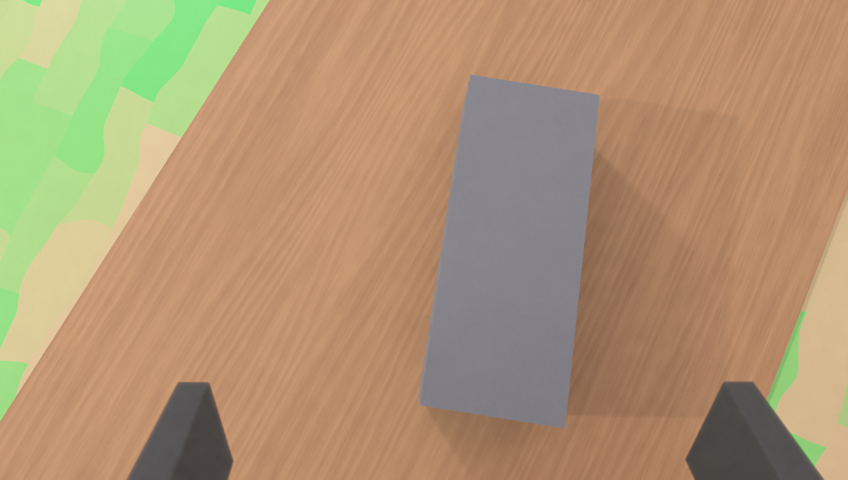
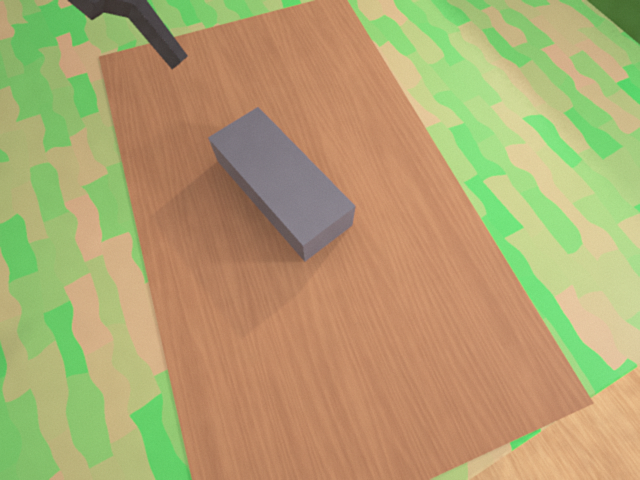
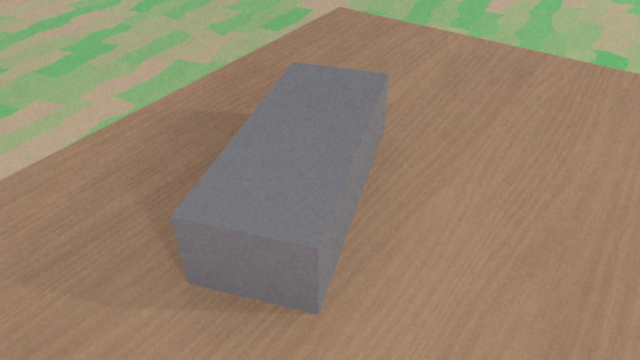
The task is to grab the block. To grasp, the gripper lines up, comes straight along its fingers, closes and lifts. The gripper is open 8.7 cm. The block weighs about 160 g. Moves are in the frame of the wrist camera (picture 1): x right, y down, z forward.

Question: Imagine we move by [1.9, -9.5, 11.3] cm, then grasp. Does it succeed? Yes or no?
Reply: Yes

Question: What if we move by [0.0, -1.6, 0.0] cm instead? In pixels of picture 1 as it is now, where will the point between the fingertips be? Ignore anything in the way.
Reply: [465, 336]

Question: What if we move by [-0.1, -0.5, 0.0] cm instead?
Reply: [457, 396]
